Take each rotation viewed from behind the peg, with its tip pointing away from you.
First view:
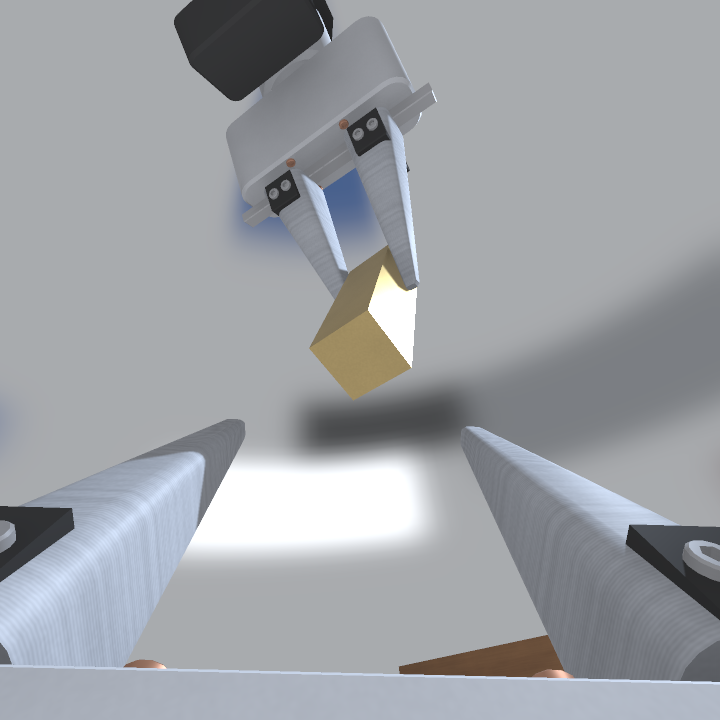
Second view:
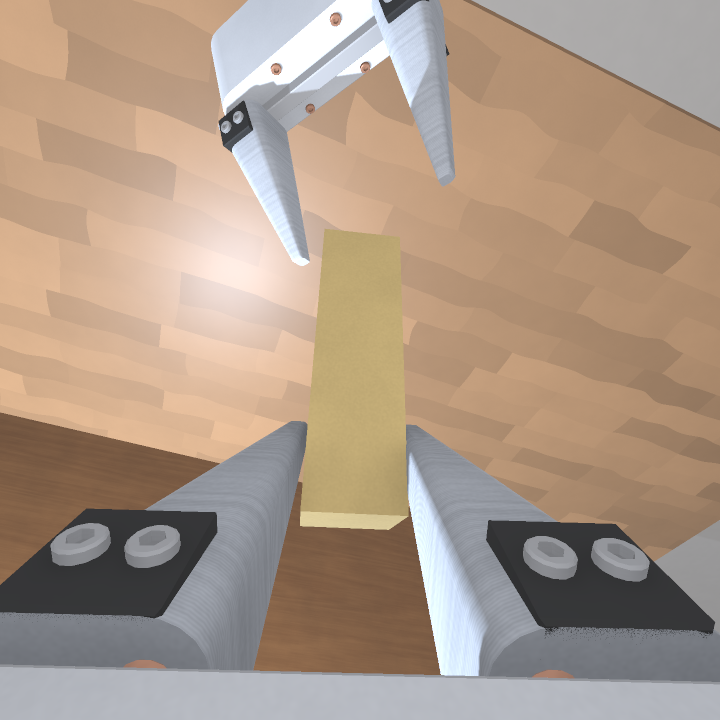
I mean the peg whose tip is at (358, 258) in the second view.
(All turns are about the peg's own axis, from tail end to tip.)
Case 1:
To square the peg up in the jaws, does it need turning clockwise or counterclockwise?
counterclockwise
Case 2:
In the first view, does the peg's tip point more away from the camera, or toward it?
toward
